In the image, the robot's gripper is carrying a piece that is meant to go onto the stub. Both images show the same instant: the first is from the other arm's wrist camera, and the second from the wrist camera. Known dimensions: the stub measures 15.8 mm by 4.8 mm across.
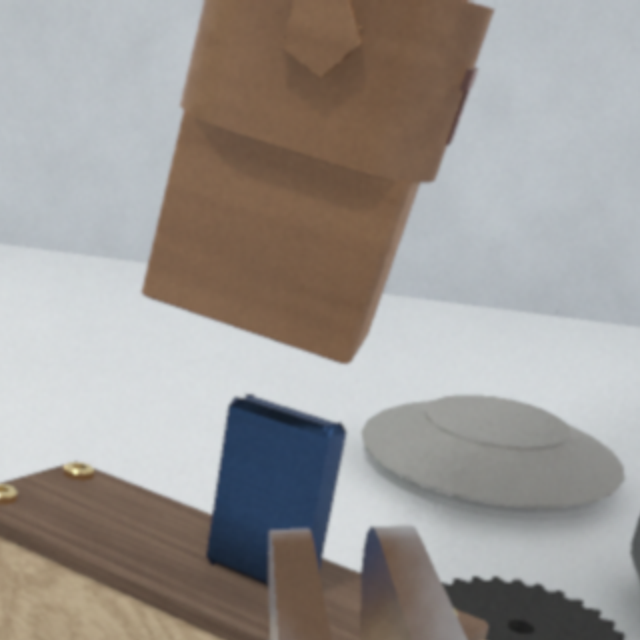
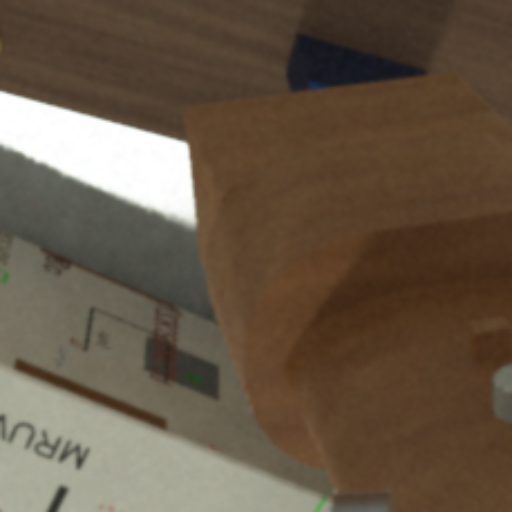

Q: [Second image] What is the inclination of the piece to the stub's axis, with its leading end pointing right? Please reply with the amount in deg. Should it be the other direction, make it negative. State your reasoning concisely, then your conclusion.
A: Leading end at [329, 170]
50 mm back along its center line: [478, 402]
If it were straight, that would be at [383, 378]
The difference has a component of 83.7 px right
At about 13.77 px/mm, that's 83.7 / 13.77 = 6.1 mm
Its back end leans asin(6.1 / 50) = 7° that way, so its leading end points left
So: -7
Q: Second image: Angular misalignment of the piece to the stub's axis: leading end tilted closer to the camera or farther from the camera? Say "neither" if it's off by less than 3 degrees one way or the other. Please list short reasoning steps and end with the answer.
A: If it were straight, the piece would be seen about 18° from end-on
It's seen about 23° from end-on
Its back end leans 23 - 18 = 5° farther from the camera, so its leading end points closer to the camera
So: Closer
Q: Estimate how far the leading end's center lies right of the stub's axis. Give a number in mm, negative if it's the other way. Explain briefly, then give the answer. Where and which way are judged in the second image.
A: Leading end at [329, 170], stub at [376, 126]
Gap along the axis ≈ 11.5 mm
Pushed straight on, it lands at [320, 137]
Its miss has a component of 55.9 px left
Scale that way ≈ 9.56 px/mm
Offset = 55.9 / 9.56 = 5.8 mm
So: -5.8
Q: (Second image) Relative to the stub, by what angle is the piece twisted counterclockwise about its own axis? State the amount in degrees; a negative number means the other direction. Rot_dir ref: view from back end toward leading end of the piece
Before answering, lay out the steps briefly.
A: Across its leading end, its midline runs from [191, 188] to [463, 152]
Matched to the stub, that would run from [194, 139] to [455, 199]
So it's rolled about 21° counterclockwise
So: 21
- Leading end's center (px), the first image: [257, 315]
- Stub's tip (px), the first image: [288, 409]
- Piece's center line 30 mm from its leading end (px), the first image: [329, 67]
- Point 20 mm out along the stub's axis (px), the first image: [314, 255]
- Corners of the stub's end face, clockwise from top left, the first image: [230, 396], [249, 392], [347, 423], [330, 429]
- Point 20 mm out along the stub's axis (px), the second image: [398, 185]
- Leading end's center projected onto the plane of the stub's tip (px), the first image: [244, 402]
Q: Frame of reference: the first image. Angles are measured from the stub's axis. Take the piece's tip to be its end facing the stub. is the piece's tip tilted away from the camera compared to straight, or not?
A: yes
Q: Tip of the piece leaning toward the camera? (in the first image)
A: No
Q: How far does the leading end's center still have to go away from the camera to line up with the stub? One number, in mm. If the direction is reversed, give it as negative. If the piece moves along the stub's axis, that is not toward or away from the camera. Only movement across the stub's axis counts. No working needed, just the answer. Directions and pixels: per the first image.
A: -0.4
